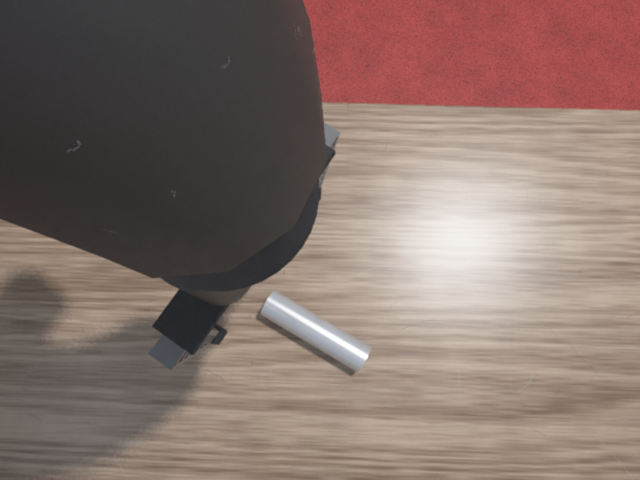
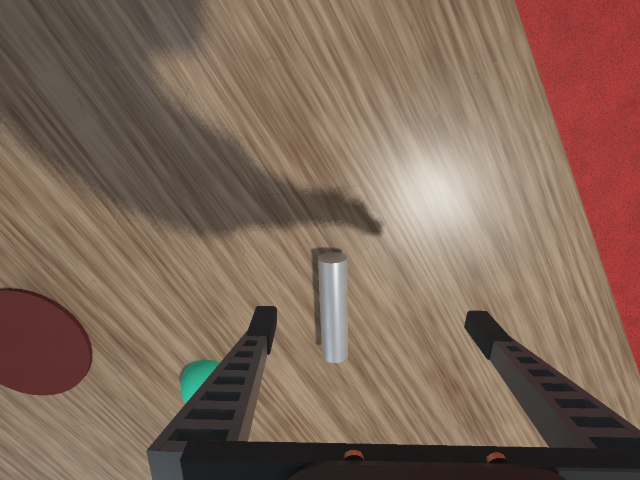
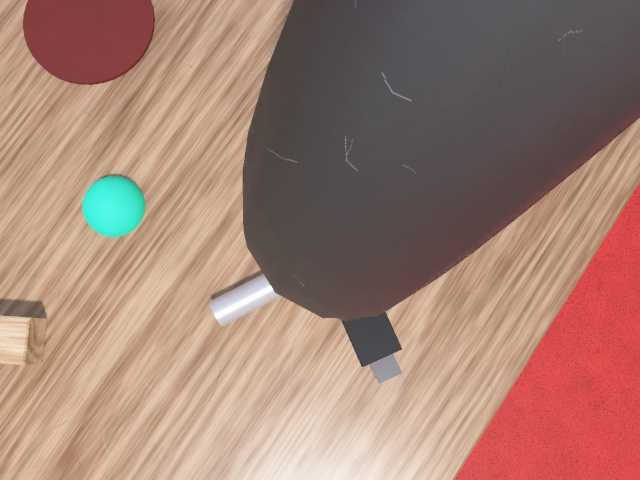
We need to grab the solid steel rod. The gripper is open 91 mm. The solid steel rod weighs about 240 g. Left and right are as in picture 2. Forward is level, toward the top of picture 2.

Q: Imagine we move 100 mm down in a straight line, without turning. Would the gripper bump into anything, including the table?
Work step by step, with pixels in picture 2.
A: Path of the gripper's tip: [371, 317] to [352, 245]
Height above the table: 93 mm to -7 mm
After 94 mm, a finger hits the table at [280, 241].
Answer: Yes
